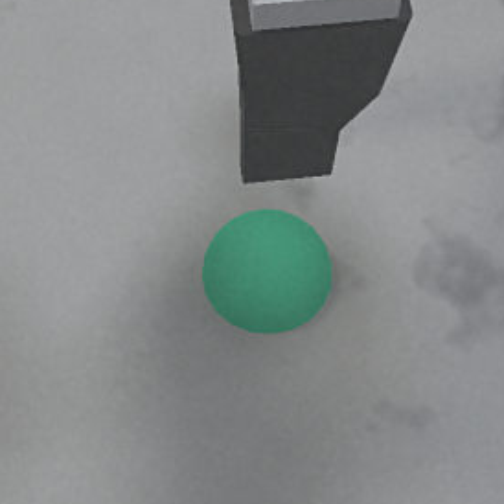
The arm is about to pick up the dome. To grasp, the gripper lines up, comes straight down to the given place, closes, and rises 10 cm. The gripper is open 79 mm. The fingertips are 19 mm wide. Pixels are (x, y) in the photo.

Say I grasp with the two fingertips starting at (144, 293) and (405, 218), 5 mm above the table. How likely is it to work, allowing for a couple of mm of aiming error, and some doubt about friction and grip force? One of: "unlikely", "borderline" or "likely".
likely
